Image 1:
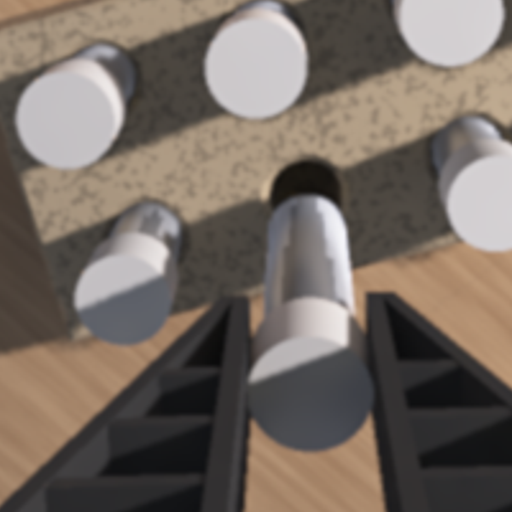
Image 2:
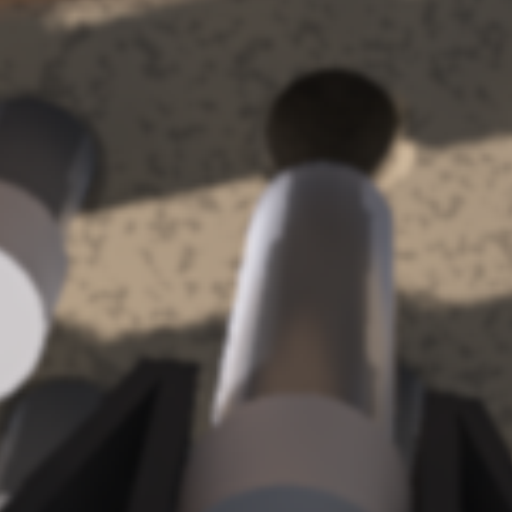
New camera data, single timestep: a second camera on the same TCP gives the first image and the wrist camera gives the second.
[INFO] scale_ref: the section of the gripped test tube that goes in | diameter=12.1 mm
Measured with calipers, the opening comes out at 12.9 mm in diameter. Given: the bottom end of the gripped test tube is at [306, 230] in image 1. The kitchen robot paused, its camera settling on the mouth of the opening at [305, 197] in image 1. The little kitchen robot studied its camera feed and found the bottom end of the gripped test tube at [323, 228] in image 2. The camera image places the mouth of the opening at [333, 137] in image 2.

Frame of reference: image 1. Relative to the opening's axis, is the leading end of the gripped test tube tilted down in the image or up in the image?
up
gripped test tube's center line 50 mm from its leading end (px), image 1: [309, 341]
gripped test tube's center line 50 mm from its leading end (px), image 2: [298, 475]
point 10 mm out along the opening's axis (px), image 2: [329, 173]
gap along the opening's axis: 0.0240 m
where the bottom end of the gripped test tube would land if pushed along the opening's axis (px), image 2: [333, 137]
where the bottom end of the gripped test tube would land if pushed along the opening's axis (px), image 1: [305, 197]
